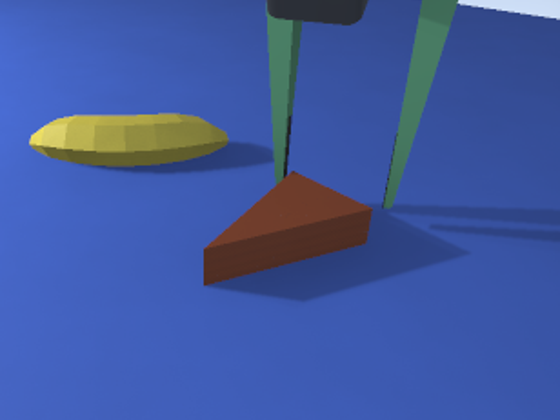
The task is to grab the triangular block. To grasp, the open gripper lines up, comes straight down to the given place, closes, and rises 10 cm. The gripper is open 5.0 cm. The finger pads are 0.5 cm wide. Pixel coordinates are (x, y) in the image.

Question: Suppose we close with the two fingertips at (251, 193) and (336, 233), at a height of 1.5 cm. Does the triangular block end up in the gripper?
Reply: Yes
